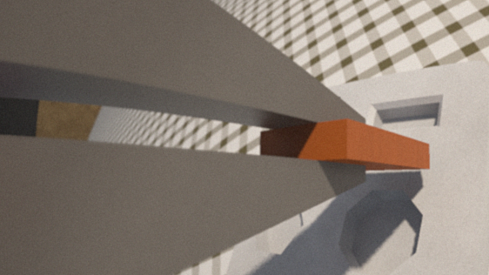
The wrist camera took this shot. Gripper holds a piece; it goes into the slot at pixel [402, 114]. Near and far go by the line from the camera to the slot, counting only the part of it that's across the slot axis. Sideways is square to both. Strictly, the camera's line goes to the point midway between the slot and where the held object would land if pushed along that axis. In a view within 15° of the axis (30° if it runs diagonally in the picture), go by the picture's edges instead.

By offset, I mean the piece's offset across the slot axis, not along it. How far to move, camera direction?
19.2 mm away from the camera.
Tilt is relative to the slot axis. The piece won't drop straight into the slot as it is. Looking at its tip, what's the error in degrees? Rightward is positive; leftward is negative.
+15°
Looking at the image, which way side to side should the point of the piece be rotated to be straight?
Left
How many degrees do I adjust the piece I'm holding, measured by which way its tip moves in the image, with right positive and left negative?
-15°
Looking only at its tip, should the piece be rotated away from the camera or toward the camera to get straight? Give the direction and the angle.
Toward the camera, 20°
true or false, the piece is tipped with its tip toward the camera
false
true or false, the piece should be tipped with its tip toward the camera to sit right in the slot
true
